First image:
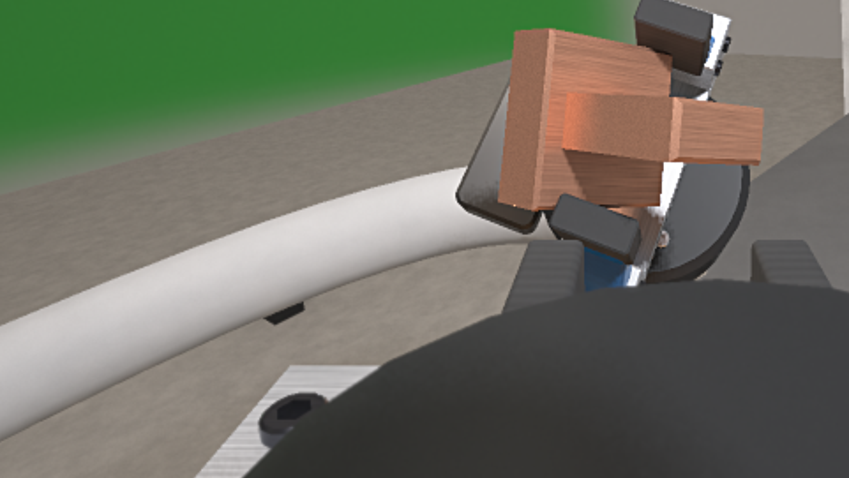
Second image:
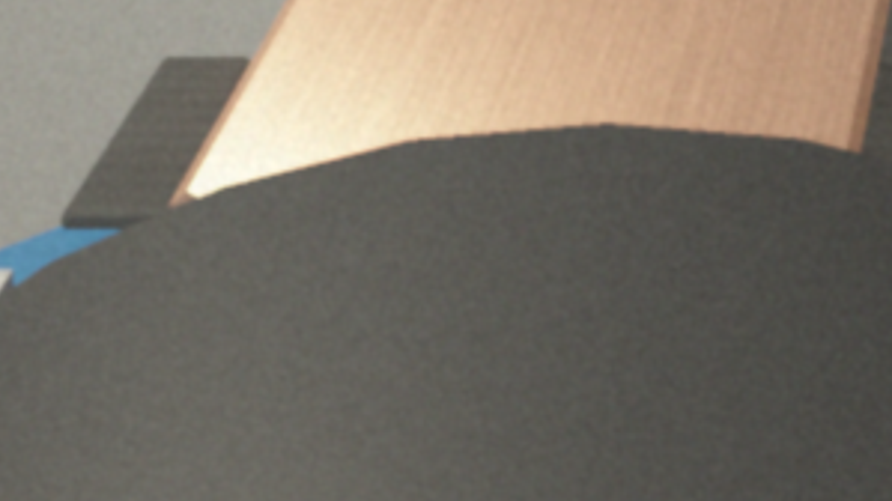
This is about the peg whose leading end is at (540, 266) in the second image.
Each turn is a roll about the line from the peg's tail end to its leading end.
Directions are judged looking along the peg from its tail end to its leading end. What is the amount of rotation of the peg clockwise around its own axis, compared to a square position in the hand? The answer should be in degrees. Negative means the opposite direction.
22.1
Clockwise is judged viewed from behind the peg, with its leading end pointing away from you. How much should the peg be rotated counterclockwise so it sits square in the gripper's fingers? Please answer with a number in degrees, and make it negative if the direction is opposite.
22.1
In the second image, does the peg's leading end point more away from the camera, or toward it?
Away
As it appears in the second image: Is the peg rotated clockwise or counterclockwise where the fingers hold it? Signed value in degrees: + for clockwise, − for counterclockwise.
22.1
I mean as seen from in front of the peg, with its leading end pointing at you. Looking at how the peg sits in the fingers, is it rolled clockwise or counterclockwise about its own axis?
Counterclockwise
